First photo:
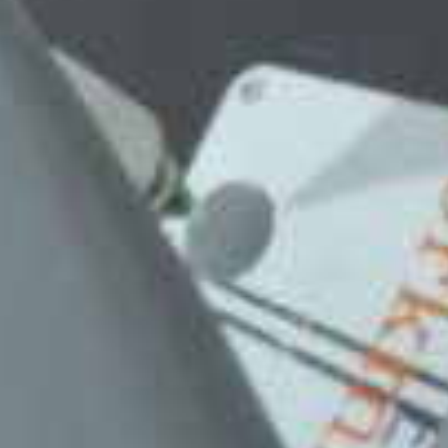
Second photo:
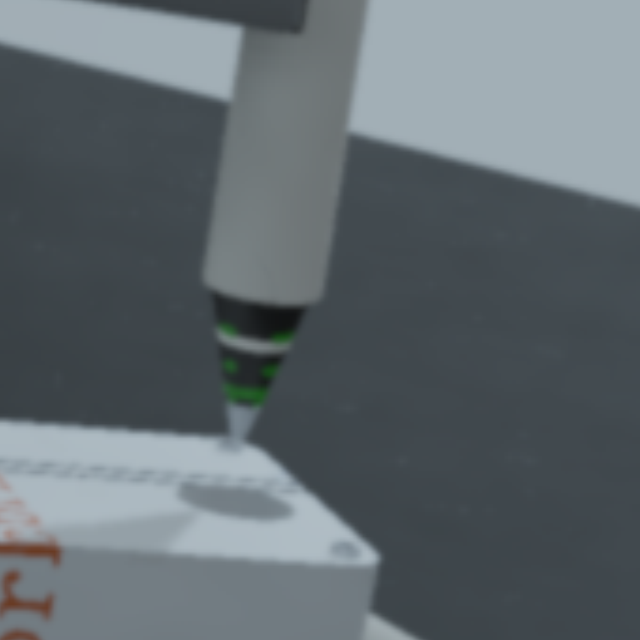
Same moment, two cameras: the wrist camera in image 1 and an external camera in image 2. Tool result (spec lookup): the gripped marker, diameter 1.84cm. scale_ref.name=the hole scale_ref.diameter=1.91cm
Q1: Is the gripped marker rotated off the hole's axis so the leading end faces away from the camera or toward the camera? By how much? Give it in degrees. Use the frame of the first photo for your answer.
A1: away, 2°
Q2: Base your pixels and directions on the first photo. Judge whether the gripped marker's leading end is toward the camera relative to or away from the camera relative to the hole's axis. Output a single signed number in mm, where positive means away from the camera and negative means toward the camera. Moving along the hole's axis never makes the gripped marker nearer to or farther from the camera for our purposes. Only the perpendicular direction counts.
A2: -1.4
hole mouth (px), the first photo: (228, 231)
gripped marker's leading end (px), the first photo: (200, 216)
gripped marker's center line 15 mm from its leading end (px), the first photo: (148, 184)
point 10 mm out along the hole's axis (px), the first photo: (194, 213)
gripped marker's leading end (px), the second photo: (237, 440)
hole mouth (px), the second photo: (235, 501)
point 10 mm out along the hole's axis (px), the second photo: (246, 439)
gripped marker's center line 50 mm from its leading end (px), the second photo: (287, 126)
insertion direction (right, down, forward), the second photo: [-0.18, 0.97, 0.15]
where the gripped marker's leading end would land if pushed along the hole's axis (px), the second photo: (227, 501)
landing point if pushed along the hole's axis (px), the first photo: (233, 234)
